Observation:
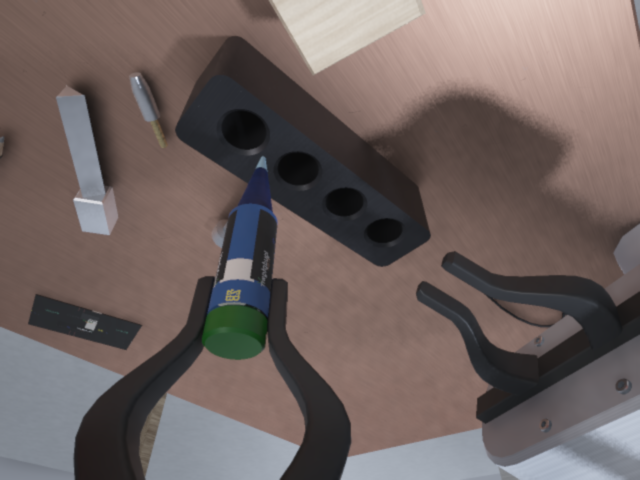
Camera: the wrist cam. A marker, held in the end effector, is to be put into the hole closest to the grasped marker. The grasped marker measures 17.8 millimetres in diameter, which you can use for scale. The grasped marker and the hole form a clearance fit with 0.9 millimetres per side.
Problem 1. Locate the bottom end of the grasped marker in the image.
(263, 158)
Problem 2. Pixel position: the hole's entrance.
(243, 133)
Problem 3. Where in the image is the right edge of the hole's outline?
(265, 138)
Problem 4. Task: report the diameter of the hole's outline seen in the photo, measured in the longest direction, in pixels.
46 px
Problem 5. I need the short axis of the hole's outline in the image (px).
38 px
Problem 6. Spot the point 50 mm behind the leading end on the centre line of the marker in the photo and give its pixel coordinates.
(249, 244)
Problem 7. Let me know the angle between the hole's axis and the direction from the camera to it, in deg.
34°
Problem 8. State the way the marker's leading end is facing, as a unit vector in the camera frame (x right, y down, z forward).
[0.00, -0.73, 0.68]
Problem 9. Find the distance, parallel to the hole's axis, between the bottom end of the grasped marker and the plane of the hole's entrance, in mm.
10.7 mm
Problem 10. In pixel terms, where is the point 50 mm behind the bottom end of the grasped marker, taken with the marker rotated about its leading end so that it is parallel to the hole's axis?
(249, 244)
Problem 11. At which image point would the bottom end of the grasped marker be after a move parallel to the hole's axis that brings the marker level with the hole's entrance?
(265, 144)
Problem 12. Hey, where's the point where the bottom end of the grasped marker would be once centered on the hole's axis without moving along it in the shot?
(240, 147)
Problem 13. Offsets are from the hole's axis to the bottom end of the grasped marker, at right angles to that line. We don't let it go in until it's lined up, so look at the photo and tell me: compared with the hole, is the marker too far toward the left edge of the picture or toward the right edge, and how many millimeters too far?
Toward the right edge, 10.3 mm
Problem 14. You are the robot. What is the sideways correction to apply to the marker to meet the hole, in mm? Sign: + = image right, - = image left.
-10.3 mm
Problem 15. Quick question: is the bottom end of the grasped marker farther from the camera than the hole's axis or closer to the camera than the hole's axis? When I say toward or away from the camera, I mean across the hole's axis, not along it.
Farther
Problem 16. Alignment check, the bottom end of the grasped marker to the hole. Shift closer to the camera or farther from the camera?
Closer
